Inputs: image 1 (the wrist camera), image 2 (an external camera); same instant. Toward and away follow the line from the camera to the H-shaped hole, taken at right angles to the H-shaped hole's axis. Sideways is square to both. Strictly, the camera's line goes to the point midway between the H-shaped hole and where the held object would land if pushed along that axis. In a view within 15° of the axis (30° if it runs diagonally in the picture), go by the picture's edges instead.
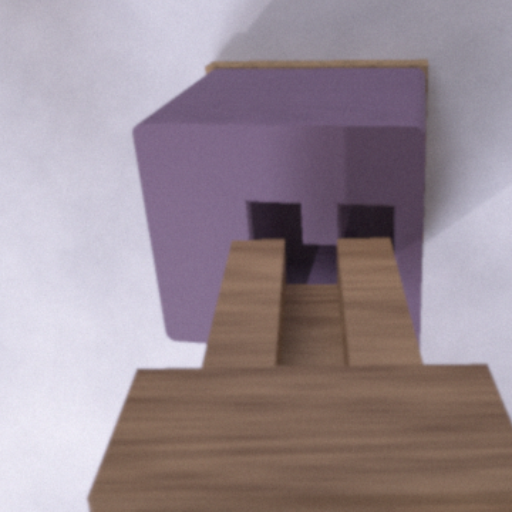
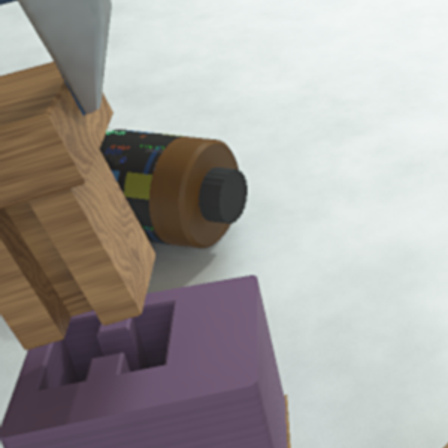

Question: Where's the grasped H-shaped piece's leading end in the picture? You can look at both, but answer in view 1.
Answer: (311,303)
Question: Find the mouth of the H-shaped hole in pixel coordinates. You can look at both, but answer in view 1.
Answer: (323,268)
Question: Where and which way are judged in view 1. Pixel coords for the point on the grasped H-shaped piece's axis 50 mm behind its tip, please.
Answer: (313,450)
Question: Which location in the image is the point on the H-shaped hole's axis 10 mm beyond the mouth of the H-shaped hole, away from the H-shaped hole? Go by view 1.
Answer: (317,287)
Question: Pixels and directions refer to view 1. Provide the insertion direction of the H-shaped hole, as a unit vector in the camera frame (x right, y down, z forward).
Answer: [0.17, -0.38, 0.91]
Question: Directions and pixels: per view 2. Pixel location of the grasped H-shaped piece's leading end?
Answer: (95,302)
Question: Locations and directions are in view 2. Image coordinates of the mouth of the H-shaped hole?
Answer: (109,342)
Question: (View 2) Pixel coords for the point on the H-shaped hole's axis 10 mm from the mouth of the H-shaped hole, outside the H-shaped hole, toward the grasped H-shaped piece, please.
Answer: (102,321)
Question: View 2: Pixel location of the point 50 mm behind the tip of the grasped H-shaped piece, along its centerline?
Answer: (29,192)
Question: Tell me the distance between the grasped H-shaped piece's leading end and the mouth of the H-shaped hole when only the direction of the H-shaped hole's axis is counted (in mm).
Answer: 20 mm
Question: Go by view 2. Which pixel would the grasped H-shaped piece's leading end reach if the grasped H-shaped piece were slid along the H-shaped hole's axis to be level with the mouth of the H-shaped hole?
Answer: (109,344)
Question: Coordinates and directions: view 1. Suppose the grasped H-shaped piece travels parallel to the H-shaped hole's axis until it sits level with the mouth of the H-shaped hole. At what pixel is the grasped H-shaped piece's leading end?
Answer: (322,265)
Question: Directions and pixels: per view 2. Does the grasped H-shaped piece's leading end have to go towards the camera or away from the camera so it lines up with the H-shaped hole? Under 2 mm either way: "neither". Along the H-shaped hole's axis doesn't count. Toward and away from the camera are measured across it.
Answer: neither
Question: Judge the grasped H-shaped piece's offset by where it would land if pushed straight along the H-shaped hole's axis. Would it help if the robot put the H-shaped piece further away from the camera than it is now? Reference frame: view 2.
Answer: Yes
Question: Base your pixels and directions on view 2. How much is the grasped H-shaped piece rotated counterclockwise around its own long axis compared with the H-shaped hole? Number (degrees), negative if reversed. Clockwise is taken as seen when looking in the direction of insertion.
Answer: -2
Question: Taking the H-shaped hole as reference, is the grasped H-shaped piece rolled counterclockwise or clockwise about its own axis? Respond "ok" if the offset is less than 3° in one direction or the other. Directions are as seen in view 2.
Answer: ok
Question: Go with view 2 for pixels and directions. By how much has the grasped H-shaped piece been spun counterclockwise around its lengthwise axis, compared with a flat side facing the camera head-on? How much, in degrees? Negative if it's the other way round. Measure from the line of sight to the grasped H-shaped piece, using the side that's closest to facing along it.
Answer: -23
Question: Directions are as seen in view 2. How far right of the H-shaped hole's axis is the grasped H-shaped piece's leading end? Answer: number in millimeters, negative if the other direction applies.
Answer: 0
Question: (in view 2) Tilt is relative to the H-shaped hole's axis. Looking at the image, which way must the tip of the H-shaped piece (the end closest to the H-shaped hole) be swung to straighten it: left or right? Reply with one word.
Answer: left
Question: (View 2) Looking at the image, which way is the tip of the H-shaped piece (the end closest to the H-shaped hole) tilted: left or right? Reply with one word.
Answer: right
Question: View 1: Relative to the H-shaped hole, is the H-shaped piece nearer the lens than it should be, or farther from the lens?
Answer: Nearer
